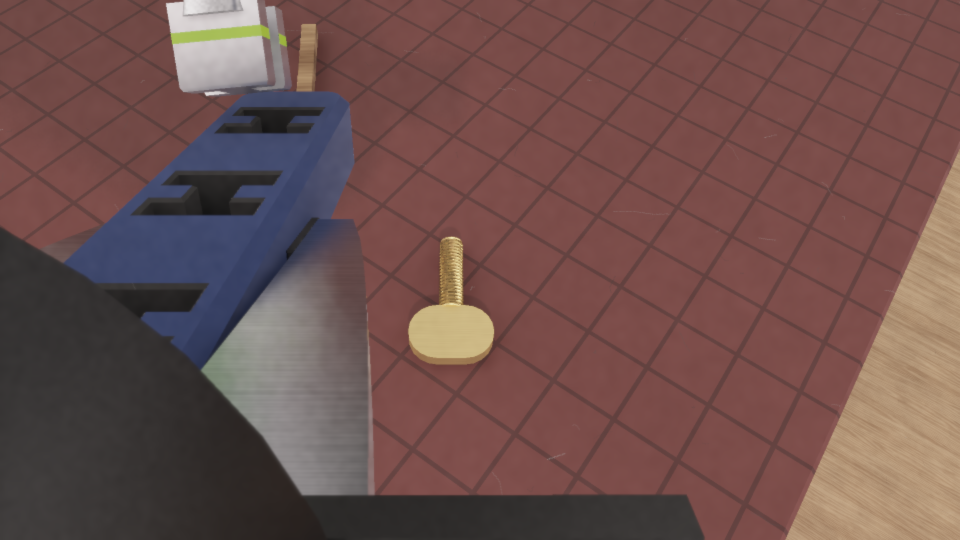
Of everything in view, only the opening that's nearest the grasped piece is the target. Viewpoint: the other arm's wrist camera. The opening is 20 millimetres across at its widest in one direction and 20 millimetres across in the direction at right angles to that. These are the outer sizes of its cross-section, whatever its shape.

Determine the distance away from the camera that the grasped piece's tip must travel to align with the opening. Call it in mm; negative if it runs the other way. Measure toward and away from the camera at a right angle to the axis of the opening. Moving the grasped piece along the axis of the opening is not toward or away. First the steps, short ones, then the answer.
Tip at (239, 90), opening at (272, 119)
Gap along the axis ≈ 7.4 mm
Pushed straight in, it lands at (244, 121)
Its miss has a component of 0.1 px toward the camera
Scale that way ≈ 1.21 px/mm
Offset = 0.1 / 1.21 = 0.1 mm
=> 0.1

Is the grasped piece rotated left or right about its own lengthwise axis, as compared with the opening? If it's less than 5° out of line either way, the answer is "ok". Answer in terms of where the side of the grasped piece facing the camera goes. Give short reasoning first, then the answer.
Across its tip, its midline runs from (200, 94) to (279, 87)
Matched to the opening, that would run from (200, 94) to (279, 87)
So it's rolled about 0°
=> ok

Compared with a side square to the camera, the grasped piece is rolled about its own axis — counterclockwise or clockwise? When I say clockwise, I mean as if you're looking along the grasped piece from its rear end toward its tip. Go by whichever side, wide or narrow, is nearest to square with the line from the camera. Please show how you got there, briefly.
Across its tip, its midline runs from (200, 94) to (279, 87)
Square to the camera, that would run from (197, 93) to (280, 88)
So it's rolled about 18° clockwise
=> Clockwise

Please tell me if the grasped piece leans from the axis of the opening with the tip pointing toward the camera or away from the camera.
Toward

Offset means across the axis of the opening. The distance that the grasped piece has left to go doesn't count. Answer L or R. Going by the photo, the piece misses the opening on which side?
L

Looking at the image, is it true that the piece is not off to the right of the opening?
Yes

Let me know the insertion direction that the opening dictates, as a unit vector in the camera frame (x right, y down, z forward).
[0.00, 0.88, 0.48]

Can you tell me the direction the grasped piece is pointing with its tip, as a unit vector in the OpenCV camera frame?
[0.09, 0.98, 0.18]
